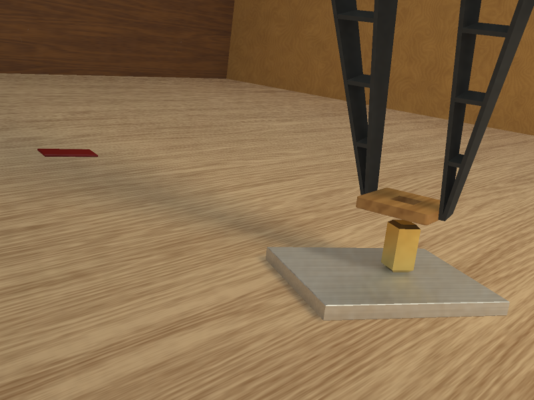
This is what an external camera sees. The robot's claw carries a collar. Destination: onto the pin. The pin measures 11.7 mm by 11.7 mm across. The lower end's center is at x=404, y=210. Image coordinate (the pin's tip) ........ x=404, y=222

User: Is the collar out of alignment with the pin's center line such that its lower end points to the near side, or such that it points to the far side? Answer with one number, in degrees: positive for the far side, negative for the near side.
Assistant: 0.0

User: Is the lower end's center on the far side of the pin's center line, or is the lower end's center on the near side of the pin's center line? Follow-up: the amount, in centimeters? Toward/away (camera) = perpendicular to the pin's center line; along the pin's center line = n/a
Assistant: 0.04 cm to the far side

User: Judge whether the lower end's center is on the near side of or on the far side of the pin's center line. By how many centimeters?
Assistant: 0.04 cm to the far side

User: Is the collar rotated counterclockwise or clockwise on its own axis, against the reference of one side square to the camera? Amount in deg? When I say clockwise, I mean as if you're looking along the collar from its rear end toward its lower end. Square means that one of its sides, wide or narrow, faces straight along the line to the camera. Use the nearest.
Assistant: 20.0 deg clockwise

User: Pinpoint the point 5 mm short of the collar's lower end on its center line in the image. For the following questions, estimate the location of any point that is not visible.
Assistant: x=406, y=200

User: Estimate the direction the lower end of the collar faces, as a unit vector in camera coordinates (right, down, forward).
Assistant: [-0.12, 0.96, 0.24]

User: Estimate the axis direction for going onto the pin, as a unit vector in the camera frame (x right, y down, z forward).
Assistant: [-0.12, 0.96, 0.24]

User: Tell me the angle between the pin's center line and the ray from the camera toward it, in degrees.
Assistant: 76.1

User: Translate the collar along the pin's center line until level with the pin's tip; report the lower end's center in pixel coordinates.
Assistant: x=402, y=221

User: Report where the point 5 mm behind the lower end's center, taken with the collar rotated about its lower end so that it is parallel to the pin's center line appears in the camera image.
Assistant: x=406, y=200
